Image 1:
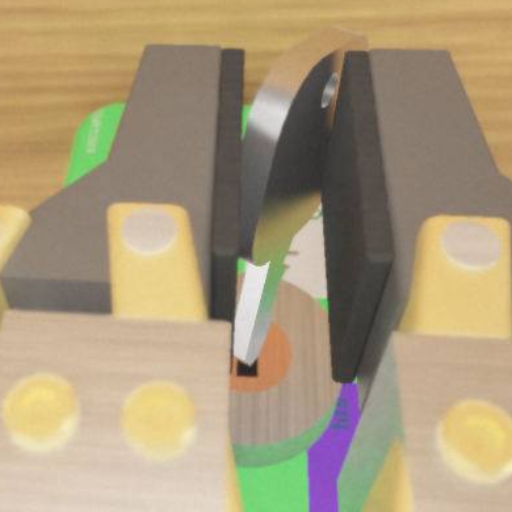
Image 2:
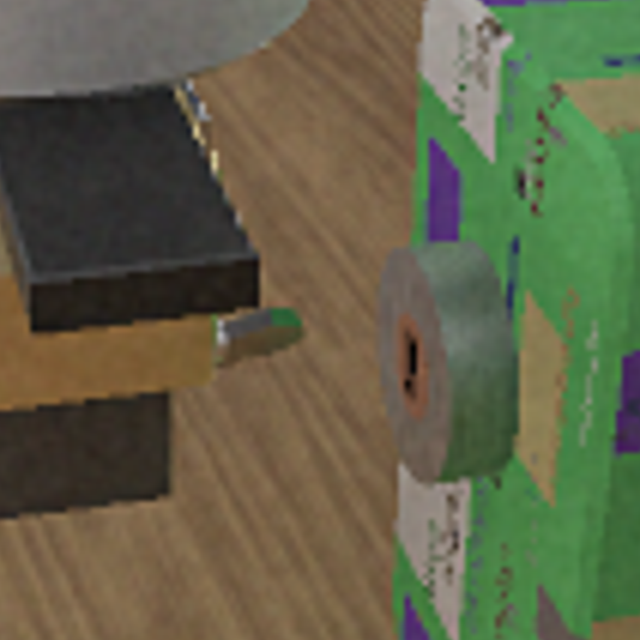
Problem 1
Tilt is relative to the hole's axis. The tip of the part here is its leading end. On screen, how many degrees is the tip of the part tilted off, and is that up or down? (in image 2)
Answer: 12°, up

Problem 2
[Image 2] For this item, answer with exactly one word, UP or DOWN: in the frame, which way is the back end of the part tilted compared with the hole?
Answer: DOWN

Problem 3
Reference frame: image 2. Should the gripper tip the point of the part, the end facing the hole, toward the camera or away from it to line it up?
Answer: Away from it

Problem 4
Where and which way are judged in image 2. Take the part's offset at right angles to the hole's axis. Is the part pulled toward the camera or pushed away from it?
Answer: pulled

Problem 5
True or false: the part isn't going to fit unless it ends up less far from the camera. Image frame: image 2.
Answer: False

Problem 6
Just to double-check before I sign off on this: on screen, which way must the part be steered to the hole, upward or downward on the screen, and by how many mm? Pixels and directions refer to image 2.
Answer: Downward, 7.1 mm

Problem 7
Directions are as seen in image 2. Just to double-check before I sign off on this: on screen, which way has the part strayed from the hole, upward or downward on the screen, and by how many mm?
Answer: Upward, 7.1 mm
